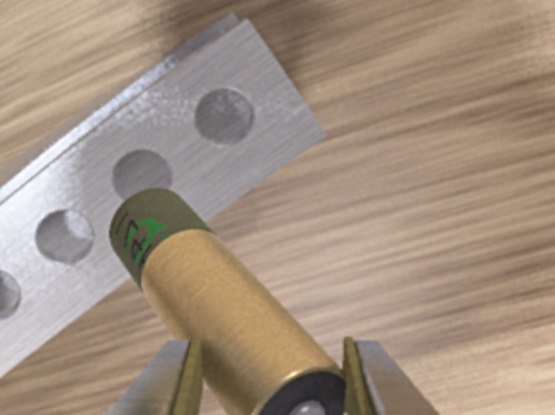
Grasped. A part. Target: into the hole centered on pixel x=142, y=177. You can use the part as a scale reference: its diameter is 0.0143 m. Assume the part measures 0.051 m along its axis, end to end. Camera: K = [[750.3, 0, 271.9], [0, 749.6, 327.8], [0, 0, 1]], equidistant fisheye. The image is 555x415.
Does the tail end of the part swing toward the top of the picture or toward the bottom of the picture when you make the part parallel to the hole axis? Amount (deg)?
9.2 degrees up
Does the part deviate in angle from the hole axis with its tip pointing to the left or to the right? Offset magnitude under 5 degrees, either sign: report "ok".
Left
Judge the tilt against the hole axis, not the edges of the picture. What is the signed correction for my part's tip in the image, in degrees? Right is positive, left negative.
17.6°
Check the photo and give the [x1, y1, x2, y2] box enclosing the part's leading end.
[108, 187, 188, 263]
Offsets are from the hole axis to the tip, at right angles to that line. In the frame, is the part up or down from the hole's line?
It's up from the line in the frame.
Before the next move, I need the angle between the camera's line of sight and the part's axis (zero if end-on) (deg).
34.5
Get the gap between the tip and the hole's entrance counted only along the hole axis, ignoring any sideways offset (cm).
8.61
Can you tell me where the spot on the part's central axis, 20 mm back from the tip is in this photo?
(197, 286)
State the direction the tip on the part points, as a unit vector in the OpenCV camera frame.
[-0.48, -0.54, 0.69]
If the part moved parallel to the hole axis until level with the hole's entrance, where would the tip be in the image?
(136, 121)
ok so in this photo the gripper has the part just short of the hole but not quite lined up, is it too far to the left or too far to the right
too far to the left
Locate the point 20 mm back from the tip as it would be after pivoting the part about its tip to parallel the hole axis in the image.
(155, 273)
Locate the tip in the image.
(149, 226)
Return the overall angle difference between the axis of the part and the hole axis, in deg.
20.0
